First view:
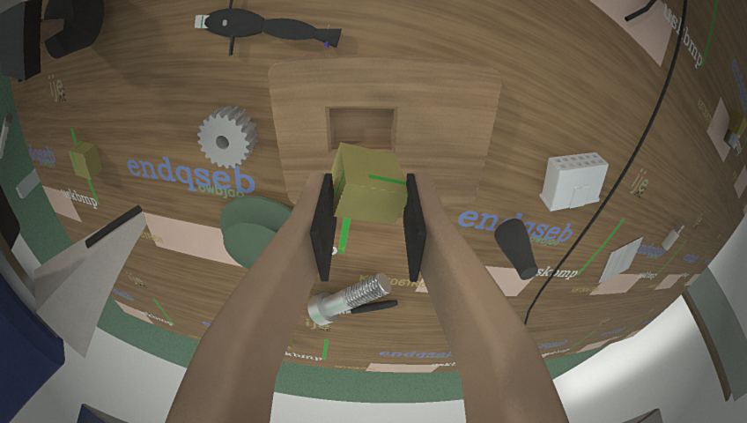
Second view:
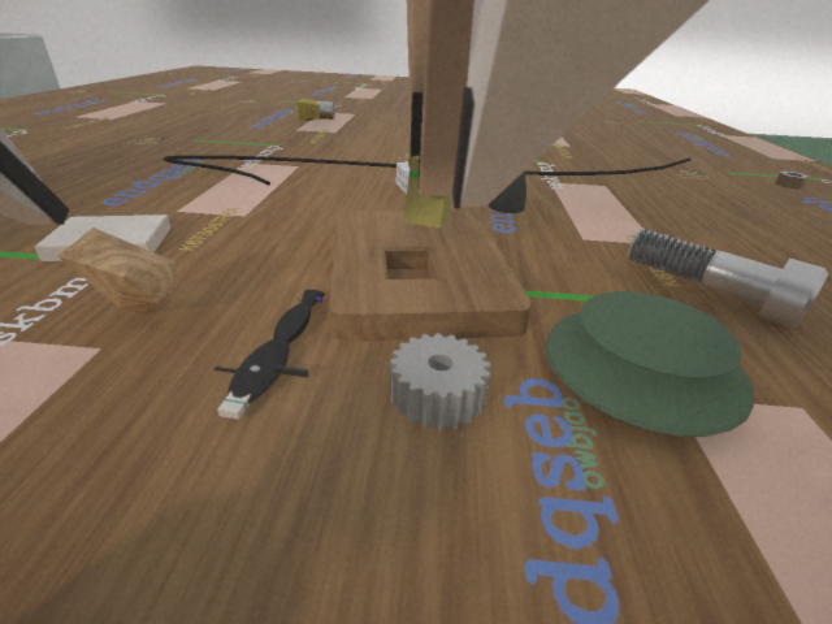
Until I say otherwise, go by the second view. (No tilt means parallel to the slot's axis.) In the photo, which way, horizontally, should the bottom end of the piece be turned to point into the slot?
Right
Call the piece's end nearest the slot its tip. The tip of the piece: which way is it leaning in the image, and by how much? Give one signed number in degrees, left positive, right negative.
4°
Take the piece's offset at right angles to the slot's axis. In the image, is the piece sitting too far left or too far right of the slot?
Right
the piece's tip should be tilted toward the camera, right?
no
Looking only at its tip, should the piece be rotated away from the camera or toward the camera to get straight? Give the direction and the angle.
Away from the camera, 10°
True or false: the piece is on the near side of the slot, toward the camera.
False
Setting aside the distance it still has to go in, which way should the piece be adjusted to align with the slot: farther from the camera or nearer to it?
Nearer
